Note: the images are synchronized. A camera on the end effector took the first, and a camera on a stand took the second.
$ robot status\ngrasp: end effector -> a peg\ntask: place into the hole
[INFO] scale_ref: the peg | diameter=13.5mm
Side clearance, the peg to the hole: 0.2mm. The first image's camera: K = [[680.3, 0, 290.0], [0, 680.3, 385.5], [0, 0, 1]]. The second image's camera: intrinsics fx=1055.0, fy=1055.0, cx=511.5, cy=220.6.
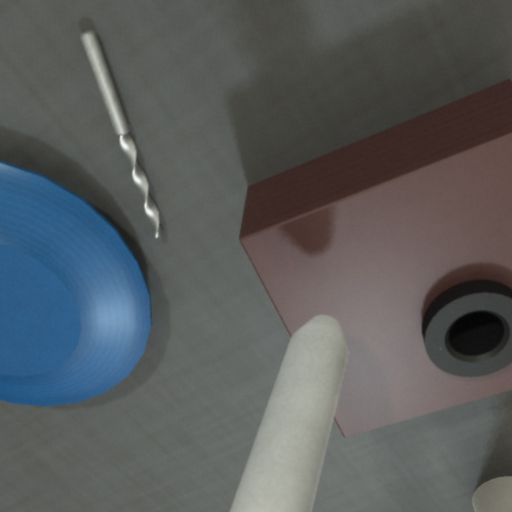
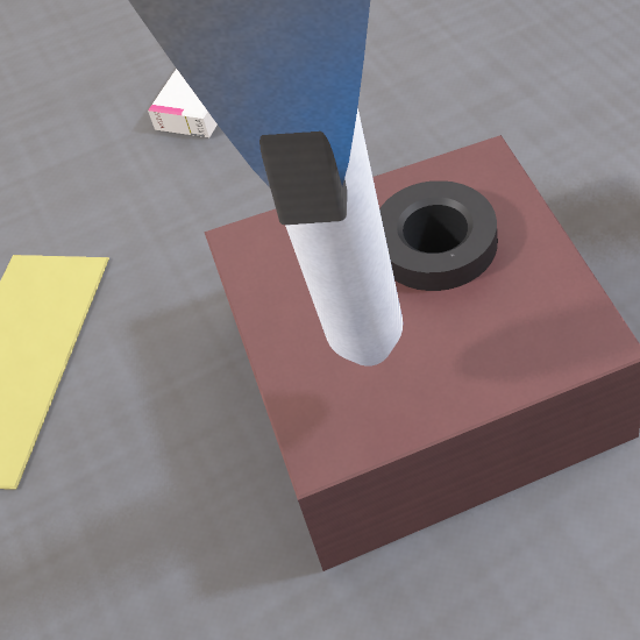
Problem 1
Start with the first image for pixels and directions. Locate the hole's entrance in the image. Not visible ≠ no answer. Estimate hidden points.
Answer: (477, 337)
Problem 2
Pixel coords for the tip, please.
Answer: (324, 329)
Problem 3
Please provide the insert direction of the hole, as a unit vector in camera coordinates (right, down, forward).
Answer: [0.02, -0.65, 0.76]
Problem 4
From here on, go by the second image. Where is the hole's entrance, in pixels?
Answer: (434, 224)
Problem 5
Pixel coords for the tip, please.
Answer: (369, 345)
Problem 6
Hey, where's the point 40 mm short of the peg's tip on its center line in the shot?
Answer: (336, 230)
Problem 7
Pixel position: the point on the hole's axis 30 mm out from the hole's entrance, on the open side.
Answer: (423, 119)
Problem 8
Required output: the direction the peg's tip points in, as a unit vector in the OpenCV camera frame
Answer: [0.01, 0.53, 0.85]
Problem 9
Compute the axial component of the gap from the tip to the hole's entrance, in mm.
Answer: 11.2 mm
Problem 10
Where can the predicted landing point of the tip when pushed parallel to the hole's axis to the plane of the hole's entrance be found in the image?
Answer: (376, 380)
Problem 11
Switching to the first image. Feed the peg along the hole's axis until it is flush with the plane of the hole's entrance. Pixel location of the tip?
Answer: (324, 302)
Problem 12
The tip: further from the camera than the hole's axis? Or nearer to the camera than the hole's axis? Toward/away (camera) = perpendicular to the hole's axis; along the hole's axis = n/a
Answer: nearer
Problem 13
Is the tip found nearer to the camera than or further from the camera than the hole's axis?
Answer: nearer
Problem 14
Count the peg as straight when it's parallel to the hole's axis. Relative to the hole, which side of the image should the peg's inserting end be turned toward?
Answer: Left
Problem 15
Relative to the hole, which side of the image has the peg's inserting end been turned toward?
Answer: Right
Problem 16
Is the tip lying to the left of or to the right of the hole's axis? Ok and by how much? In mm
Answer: left, 35.4 mm
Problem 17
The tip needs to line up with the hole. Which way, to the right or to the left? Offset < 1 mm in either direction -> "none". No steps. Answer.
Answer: right
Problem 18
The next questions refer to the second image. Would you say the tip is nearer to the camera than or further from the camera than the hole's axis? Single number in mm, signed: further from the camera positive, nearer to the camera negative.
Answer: -36.9
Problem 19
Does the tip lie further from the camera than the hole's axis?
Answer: no
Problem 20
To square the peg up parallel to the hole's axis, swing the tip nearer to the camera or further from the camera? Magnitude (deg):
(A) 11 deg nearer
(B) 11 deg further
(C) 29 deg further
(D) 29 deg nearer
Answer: A
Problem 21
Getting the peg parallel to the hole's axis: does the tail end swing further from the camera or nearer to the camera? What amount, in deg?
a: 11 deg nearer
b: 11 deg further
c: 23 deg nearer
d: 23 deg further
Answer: b
